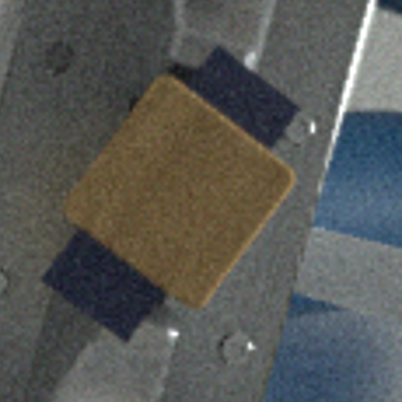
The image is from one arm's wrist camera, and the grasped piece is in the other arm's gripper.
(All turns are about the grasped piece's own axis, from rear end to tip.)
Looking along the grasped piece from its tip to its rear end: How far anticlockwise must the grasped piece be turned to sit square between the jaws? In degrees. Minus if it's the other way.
21
